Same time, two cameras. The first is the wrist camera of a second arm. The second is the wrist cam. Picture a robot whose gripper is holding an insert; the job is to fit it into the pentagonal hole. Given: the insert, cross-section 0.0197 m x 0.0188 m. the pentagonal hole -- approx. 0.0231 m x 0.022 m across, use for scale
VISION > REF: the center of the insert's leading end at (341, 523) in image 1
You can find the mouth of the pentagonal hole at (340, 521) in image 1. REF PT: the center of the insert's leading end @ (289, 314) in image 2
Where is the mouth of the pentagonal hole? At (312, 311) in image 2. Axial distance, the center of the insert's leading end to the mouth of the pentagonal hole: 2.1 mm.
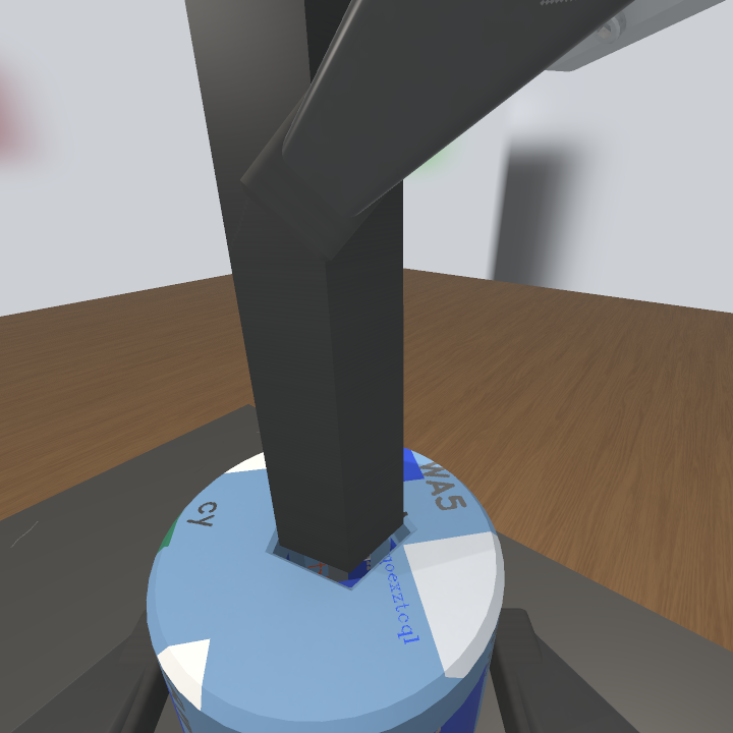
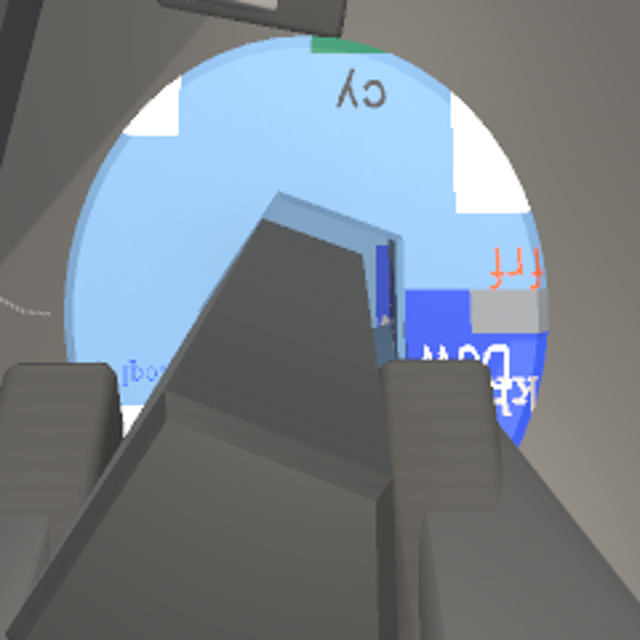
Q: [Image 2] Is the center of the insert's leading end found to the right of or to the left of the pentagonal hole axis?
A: left
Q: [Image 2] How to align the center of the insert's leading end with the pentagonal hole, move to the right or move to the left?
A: right
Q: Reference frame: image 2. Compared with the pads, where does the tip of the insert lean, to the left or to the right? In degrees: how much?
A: right, 1°
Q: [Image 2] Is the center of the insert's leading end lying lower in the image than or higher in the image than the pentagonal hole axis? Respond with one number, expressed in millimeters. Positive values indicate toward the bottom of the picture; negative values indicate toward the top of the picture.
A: -0.2
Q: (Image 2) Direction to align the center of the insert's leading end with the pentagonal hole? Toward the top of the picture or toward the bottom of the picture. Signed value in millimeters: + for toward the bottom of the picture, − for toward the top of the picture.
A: 0.2
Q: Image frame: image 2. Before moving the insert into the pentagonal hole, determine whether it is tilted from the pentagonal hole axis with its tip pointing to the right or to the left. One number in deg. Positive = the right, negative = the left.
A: -1
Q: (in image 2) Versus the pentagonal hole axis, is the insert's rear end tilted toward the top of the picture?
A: yes
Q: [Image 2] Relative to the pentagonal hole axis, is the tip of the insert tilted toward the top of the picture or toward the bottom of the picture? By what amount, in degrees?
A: down, 2°
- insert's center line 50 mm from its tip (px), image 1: (312, 194)
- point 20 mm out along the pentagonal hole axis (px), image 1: (336, 422)
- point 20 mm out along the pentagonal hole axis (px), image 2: (305, 362)
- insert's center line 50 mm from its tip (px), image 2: (257, 465)
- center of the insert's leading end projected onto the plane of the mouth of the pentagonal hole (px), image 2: (290, 309)
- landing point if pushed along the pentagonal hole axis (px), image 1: (341, 532)
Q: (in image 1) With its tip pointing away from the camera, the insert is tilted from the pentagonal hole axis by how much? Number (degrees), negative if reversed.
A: 0
